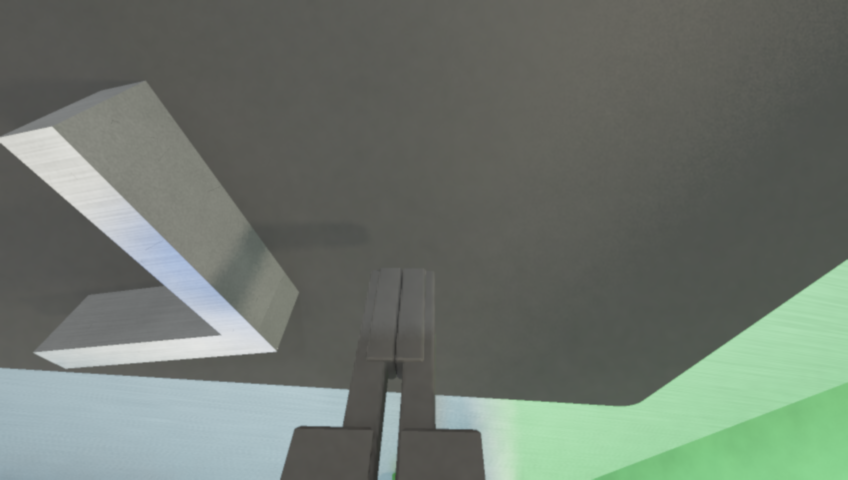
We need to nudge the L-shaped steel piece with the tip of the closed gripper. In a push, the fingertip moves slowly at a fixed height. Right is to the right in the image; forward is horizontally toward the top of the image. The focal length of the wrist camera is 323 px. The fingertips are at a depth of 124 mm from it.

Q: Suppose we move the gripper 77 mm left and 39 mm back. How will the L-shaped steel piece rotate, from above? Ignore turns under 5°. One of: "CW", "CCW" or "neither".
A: CW

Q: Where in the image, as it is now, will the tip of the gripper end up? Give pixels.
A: [242, 330]

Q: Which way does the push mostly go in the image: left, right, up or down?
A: left

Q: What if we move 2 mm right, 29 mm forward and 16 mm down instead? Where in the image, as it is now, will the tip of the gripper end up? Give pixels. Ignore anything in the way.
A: [408, 193]

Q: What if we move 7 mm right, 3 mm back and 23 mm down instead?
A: [424, 243]

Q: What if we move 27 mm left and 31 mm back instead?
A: [347, 323]

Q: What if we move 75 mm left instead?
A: [209, 276]
